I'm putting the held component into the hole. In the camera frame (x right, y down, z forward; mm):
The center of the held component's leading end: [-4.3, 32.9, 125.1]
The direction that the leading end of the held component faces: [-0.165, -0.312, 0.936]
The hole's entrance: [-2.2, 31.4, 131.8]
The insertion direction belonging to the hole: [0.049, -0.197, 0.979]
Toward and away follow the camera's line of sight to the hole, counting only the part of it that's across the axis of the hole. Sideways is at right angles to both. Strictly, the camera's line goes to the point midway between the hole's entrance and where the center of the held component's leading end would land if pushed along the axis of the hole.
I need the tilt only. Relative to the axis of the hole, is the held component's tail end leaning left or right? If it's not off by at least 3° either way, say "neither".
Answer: right
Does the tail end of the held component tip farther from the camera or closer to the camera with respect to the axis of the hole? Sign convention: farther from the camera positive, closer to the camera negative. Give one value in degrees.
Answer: +5
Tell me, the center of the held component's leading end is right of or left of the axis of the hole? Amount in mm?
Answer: left, 1.7 mm
